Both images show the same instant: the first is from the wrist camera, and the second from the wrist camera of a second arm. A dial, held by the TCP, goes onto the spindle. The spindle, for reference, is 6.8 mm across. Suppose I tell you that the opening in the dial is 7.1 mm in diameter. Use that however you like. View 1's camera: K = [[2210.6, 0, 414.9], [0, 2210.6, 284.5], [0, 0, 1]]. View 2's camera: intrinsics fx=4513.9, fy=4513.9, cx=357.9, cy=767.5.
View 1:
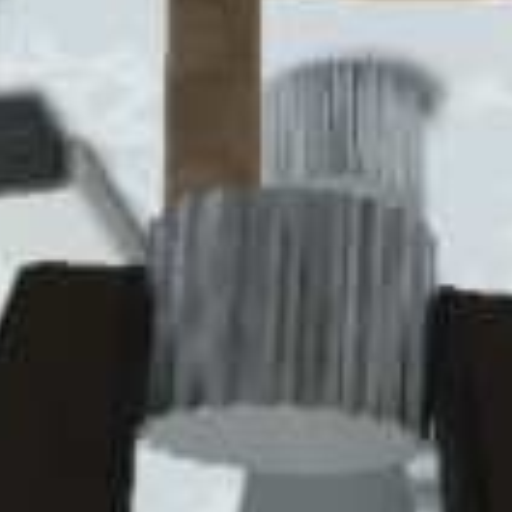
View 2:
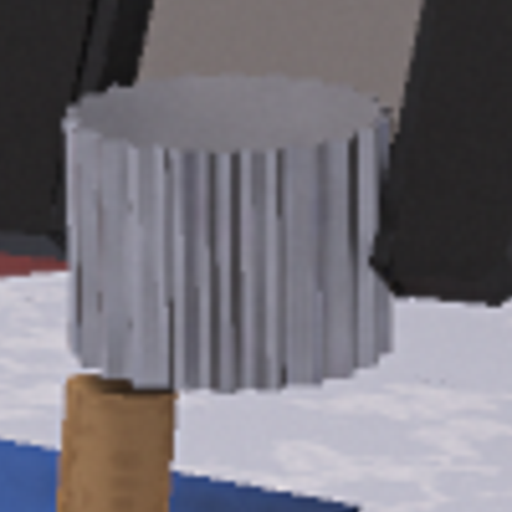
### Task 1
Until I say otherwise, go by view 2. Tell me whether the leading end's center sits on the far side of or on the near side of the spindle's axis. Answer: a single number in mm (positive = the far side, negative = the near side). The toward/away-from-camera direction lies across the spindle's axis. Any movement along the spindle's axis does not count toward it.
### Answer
1.6

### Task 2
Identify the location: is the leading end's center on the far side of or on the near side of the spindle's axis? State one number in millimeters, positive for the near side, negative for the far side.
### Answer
-1.6

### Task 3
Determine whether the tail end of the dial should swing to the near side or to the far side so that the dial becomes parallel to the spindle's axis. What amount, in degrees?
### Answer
Far side, 7 deg
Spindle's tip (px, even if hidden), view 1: [211, 223]
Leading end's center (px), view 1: [294, 234]
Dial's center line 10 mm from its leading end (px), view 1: [286, 377]
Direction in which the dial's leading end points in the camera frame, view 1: [0.03, -0.95, 0.31]
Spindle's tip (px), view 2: [122, 384]
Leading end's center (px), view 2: [231, 345]
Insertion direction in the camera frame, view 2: [-0.09, 0.96, 0.27]
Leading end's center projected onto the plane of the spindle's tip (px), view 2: [227, 388]
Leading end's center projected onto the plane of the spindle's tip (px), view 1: [293, 200]
